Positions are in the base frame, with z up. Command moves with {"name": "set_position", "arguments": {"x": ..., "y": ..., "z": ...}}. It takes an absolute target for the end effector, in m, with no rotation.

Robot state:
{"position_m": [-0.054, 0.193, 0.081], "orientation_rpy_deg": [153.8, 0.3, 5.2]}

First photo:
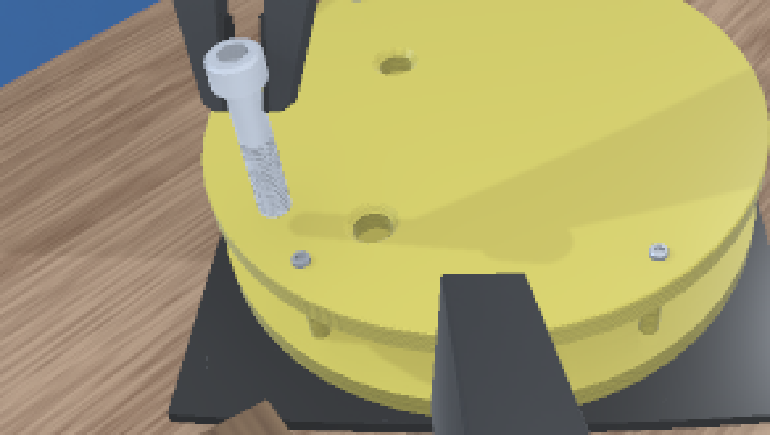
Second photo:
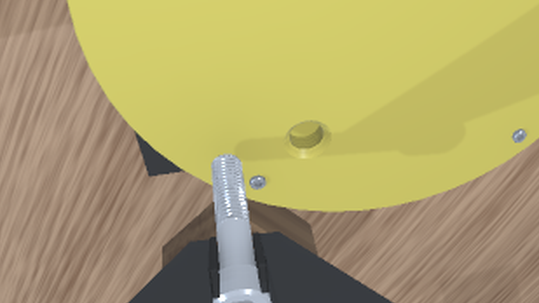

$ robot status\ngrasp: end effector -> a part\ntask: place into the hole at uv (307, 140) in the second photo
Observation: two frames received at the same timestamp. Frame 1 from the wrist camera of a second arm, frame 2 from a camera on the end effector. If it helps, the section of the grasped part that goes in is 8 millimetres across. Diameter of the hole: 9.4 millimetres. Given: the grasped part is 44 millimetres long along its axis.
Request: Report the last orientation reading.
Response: [153.8, 0.3, 5.2]
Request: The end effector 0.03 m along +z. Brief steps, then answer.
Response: Now at [-0.054, 0.193, 0.081]
Move by [0.000, 0.000, 0.030]
x: -0.054 + 0.000 = -0.054
y: 0.193 + 0.000 = 0.193
z: 0.081 + 0.030 = 0.111
Answer: {"name": "set_position", "arguments": {"x": -0.054, "y": 0.193, "z": 0.111}}
